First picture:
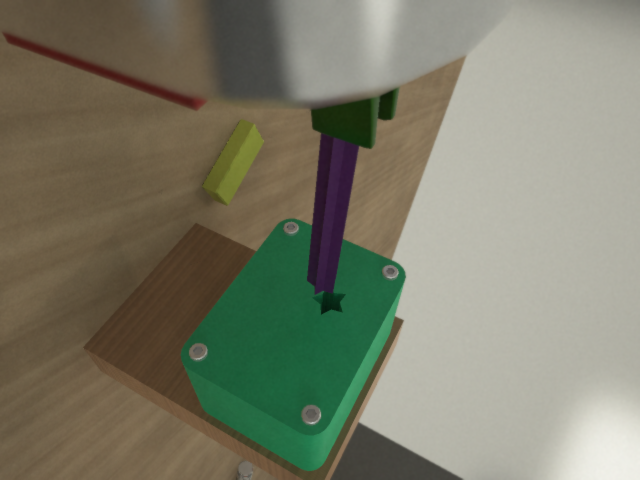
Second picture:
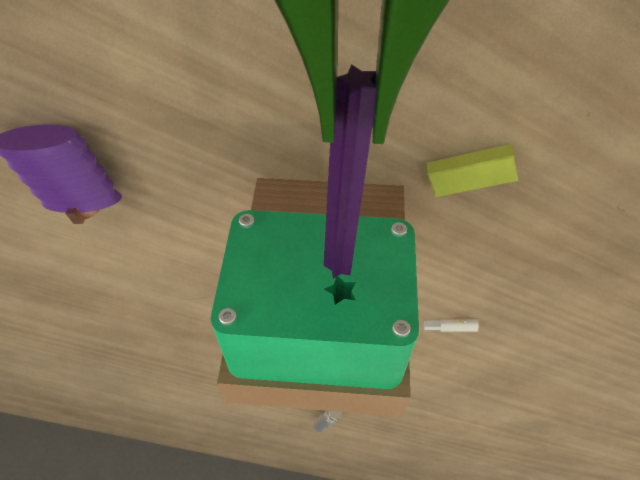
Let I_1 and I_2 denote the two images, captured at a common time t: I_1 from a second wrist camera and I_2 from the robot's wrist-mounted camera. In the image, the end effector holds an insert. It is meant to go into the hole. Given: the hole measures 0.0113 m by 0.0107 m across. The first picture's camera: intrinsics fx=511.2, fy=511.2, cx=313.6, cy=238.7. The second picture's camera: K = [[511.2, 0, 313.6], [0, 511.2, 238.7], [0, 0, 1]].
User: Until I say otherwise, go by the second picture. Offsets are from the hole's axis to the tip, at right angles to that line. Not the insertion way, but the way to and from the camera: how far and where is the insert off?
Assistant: 2 mm too far from the camera
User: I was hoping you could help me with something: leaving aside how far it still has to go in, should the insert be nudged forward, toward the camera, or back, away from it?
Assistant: forward
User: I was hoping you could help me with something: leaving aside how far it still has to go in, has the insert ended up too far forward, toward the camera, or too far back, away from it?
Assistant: back
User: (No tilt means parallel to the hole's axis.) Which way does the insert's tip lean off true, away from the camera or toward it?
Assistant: Away
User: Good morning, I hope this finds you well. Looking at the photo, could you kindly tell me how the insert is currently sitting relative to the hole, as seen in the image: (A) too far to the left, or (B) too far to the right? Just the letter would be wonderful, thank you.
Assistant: A
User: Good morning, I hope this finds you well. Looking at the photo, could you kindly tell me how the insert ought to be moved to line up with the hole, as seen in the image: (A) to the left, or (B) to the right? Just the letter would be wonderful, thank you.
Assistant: B
